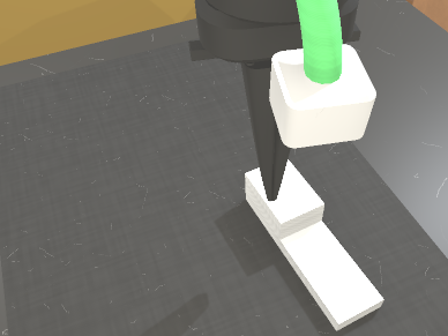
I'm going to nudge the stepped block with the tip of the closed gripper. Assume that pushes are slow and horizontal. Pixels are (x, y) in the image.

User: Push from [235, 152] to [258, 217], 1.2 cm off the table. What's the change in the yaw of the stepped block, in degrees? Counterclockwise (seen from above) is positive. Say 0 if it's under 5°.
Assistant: 16
